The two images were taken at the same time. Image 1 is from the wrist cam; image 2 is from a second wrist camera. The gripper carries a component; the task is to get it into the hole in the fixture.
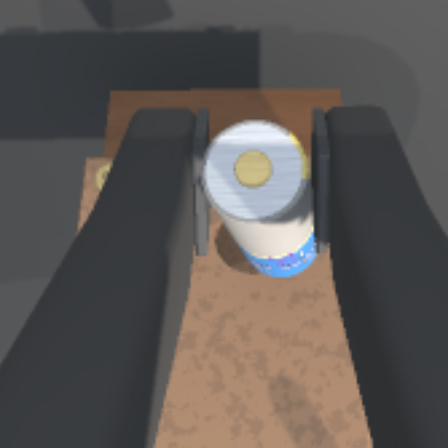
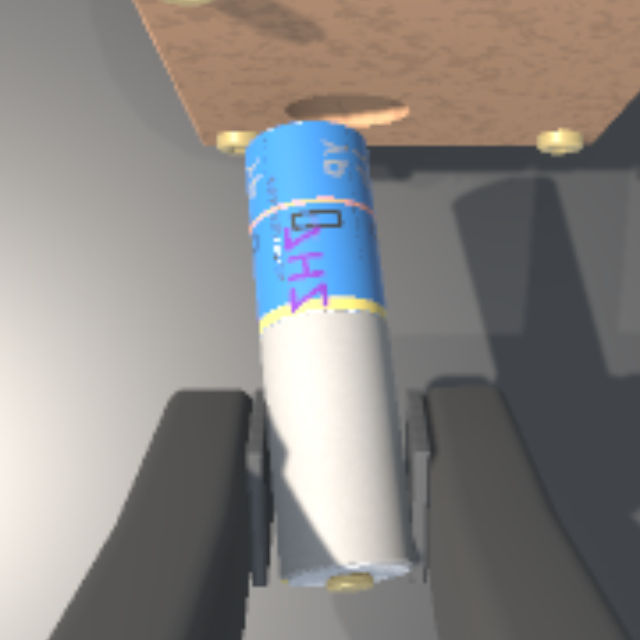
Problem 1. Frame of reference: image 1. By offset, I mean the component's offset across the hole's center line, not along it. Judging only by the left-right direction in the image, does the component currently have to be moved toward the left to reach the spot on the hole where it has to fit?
Yes
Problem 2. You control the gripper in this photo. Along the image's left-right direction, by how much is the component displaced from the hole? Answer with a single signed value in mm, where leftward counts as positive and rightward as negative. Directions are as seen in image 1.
-5.0 mm
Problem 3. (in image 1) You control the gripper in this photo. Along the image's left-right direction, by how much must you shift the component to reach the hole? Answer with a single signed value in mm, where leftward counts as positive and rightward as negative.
+5.0 mm
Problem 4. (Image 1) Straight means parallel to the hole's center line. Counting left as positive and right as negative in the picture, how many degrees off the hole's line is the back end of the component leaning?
5°
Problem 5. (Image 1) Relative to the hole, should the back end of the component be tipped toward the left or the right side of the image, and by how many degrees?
Toward the right side, 5 degrees
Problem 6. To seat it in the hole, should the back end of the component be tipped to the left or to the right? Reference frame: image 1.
right
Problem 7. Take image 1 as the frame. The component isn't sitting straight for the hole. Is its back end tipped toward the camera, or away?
Toward
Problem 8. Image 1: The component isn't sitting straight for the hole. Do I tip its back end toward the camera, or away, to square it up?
Away
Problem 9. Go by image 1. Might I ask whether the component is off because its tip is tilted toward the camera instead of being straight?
No
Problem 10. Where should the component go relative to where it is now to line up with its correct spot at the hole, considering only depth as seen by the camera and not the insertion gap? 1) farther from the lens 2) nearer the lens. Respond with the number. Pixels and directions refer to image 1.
1
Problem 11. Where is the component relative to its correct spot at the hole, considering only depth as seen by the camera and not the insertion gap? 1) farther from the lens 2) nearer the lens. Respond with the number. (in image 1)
2
